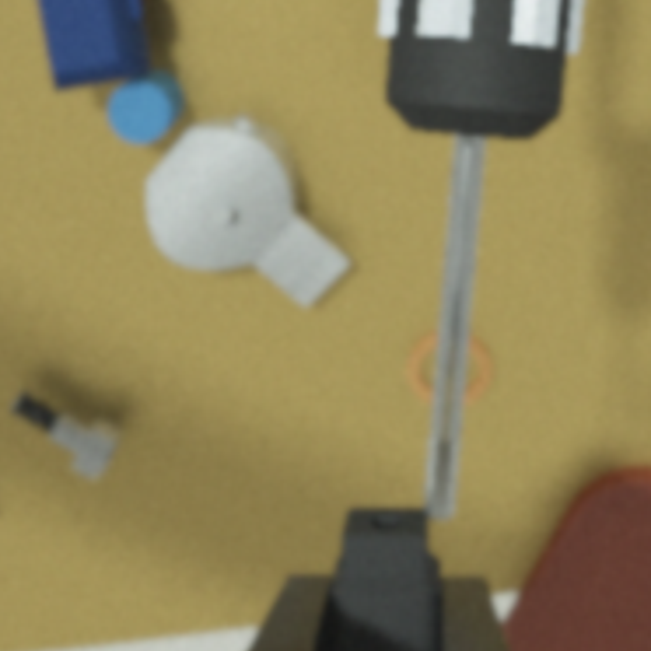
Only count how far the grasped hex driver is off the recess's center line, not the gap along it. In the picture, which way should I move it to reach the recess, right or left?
left
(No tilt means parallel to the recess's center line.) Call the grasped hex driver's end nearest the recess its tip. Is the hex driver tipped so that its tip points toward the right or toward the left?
Its tip points toward the left.
